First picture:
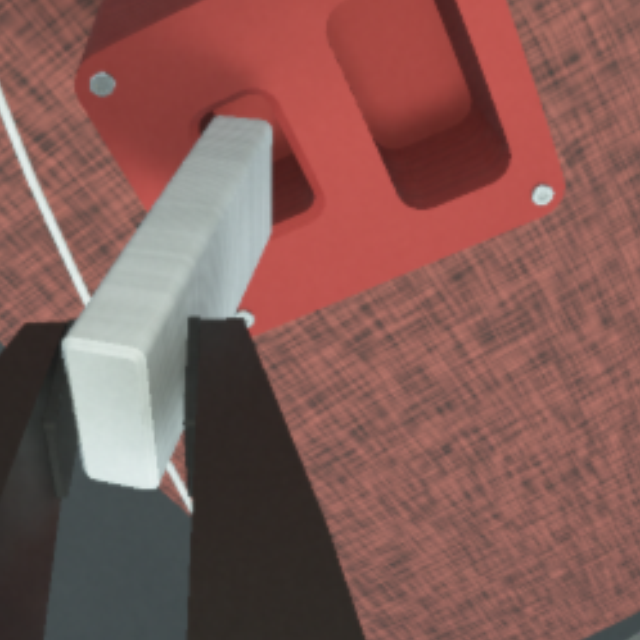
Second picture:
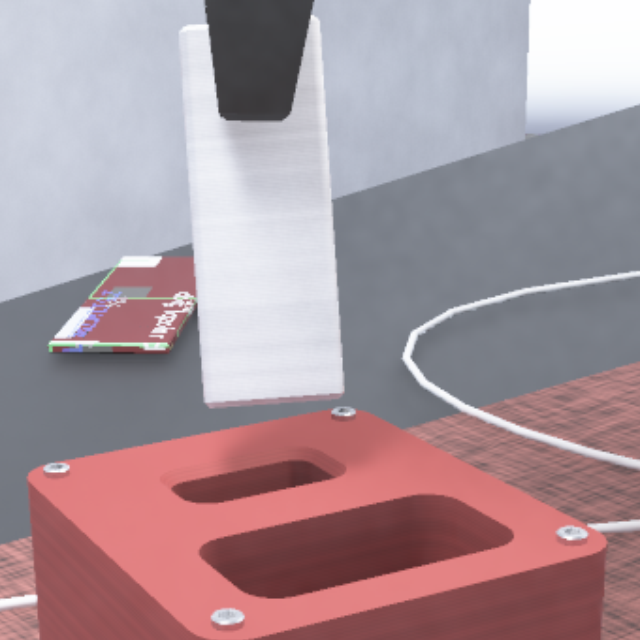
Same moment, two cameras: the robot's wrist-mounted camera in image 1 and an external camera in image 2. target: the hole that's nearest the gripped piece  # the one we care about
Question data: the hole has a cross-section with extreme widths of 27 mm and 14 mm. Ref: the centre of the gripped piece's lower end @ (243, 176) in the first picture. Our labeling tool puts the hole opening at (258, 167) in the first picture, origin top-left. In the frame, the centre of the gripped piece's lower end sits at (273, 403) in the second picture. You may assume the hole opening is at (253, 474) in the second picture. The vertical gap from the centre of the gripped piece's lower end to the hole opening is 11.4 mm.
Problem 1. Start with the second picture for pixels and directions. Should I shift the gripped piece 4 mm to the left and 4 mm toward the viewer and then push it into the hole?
Not yet. Tilt the gripped piece's back end 3 deg to the right and 18 deg toward the viewer, pivoting on its leading end. Turn it 25 deg anticlockwise, as seen from its back end. Then make that move, and push it straight in.
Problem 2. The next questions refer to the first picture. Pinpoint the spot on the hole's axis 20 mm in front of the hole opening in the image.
(266, 218)
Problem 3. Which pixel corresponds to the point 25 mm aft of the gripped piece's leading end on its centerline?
(201, 252)
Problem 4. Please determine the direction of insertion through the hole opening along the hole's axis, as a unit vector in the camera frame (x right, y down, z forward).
[-0.06, -0.60, 0.80]
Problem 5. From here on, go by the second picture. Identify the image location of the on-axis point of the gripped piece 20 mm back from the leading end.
(265, 285)
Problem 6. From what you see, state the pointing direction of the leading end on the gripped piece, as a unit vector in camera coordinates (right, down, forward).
[0.07, 1.00, 0.04]
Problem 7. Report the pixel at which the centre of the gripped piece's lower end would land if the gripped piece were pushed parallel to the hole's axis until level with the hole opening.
(274, 466)
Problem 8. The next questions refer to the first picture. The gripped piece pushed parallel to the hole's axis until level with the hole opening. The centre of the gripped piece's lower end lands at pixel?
(240, 149)
